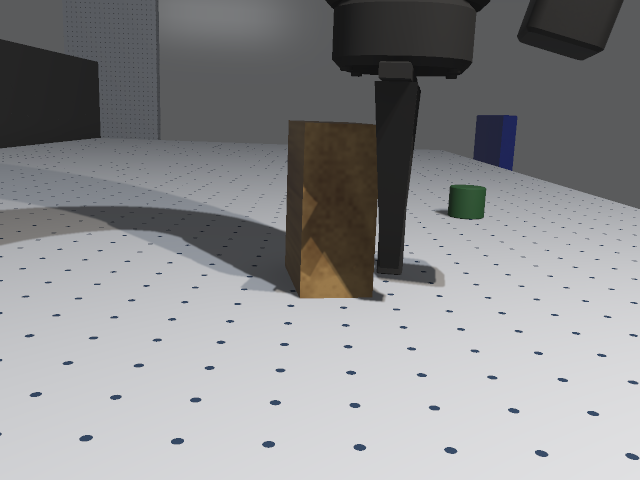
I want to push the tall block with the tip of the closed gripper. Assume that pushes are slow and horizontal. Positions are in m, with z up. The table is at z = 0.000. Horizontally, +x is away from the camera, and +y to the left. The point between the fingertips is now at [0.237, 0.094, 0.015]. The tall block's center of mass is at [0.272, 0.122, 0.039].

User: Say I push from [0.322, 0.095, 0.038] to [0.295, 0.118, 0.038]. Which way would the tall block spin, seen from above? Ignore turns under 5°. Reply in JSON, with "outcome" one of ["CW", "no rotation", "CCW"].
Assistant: {"outcome": "CCW"}
